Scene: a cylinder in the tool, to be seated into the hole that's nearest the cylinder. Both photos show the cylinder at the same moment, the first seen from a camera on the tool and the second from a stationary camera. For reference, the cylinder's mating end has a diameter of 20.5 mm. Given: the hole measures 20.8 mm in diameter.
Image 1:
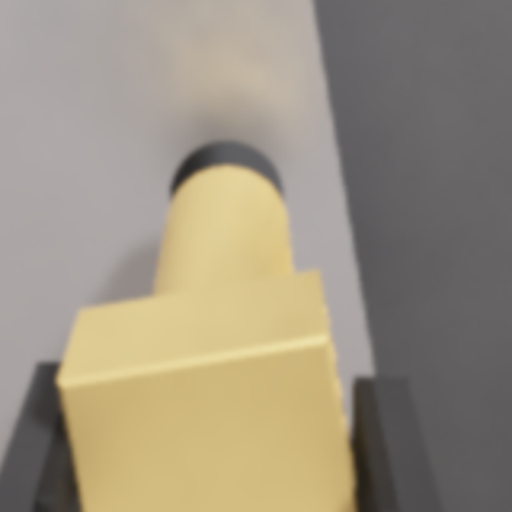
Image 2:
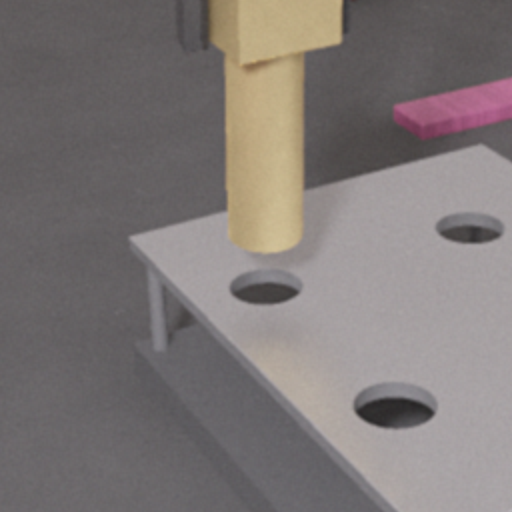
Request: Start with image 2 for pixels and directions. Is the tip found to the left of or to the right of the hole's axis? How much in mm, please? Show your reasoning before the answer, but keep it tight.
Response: Tip at [265, 233], hole at [265, 286]
Gap along the axis ≈ 17.5 mm
Pushed straight in, it lands at [267, 289]
Its miss has a component of 1.6 px to the right
Scale that way ≈ 3.56 px/mm
Offset = 1.6 / 3.56 = 0.4 mm
Final answer: 0.4 mm right
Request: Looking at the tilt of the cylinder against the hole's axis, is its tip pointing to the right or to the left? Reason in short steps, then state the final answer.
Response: Tip at [265, 233]
50 mm back along its center line: [264, 67]
If it were straight, that would be at [258, 65]
The difference has a component of 6.1 px to the right
At about 3.8 px/mm, that's 6.1 / 3.8 = 1.6 mm
Its tail end leans asin(1.6 / 50) = 2° that way, so its tip points to the left
Final answer: left
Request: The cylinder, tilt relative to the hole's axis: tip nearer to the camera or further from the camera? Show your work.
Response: If it were straight, the cylinder would be seen about 63° from end-on
It's seen about 60° from end-on
Its tail end leans 63 - 60 = 3° nearer to the camera, so its tip points further from the camera
Final answer: further
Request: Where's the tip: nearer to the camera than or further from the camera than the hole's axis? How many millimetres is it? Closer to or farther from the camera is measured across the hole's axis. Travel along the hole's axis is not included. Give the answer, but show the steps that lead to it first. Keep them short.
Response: Image 2: tip at [265, 233], hole at [265, 286]
Image 1: tip at [226, 228], hole at [226, 196]
Let g be the gap along the axis, d the offset away from image 2's camera, and s the offset to the right in image 2
s ≈ 0.5 mm
In image 2 it looks 14.5 mm out along the axis: 0.87 g + 0.49 d = 14.5
In image 1 it looks 4.9 mm out along the axis: 0.37 g + 0.89 d - 0.28 s = 4.9
Solving: g = 17.6 mm, d = -1.7 mm
Final answer: 1.7 mm nearer
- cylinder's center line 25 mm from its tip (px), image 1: [224, 289]
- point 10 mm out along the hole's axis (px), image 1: [226, 219]
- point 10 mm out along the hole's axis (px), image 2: [264, 255]
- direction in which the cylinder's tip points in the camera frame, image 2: [0.01, 0.90, 0.43]
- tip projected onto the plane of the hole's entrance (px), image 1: [226, 188]
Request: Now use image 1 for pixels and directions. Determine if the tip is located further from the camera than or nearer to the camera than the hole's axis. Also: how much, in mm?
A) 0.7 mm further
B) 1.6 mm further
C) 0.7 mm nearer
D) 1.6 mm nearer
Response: D
